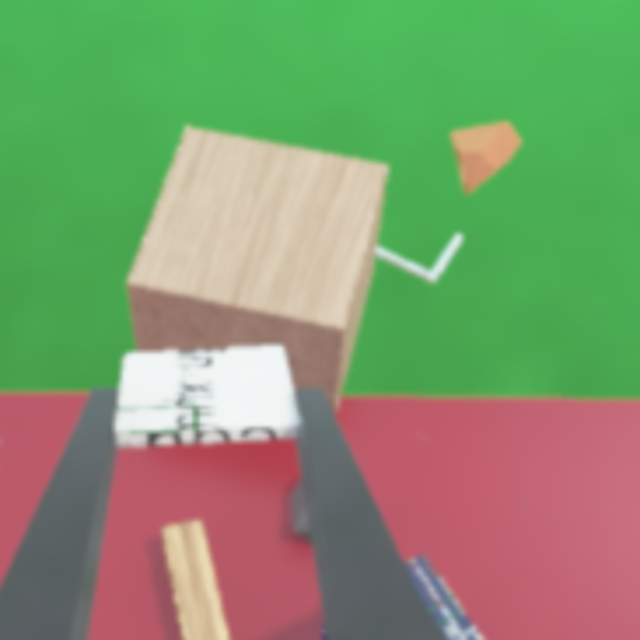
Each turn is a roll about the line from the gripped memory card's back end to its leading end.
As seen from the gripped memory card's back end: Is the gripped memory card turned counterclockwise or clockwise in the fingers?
counterclockwise

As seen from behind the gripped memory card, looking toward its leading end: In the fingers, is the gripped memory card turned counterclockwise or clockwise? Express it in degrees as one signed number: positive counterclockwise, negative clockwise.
2.8

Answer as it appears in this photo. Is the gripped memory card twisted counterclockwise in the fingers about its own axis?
yes
